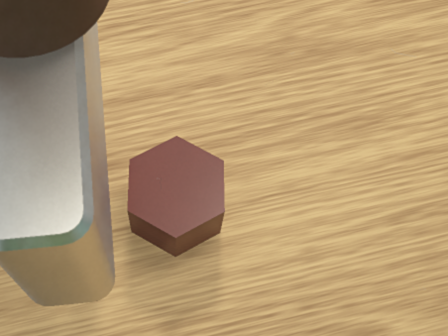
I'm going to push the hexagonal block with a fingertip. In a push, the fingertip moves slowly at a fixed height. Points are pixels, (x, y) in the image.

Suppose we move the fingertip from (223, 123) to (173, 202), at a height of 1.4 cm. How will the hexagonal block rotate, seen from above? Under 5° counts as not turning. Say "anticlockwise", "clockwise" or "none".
none
